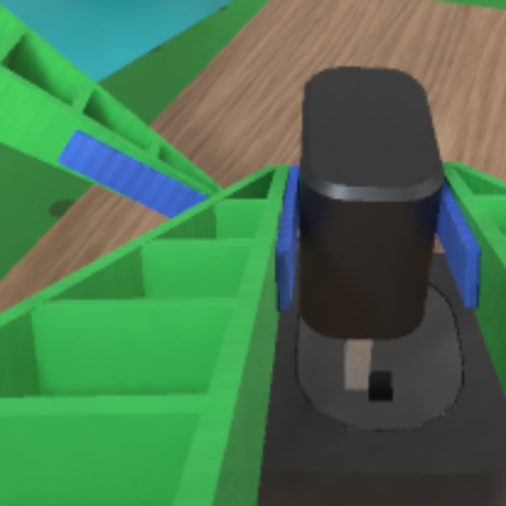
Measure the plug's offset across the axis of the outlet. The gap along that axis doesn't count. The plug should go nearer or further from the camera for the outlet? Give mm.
Further, 2.4 mm.
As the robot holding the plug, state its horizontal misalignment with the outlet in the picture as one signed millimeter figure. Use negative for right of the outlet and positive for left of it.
+5.0 mm
